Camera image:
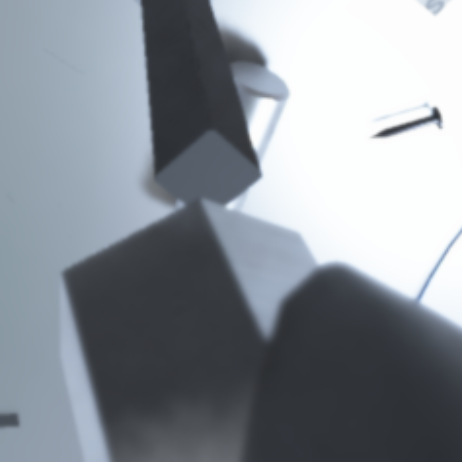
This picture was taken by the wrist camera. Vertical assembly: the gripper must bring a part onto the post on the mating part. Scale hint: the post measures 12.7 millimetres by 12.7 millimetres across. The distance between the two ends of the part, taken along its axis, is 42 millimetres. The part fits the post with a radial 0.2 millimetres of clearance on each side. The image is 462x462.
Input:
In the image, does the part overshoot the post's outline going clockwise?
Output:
No.
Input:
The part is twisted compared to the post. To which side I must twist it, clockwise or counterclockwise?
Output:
Clockwise
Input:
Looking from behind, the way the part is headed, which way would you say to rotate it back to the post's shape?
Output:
Clockwise.
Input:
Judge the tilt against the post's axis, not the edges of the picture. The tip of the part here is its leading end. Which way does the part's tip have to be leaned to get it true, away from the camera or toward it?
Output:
Away
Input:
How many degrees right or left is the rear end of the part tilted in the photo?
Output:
12° right.
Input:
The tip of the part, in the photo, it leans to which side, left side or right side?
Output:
left
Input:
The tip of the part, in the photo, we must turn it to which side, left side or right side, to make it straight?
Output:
right
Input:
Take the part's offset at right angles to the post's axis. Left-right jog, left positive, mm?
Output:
-6.1 mm
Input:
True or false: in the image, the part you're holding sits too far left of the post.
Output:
True
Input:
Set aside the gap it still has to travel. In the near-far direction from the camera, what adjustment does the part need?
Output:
Move it farther from the camera.
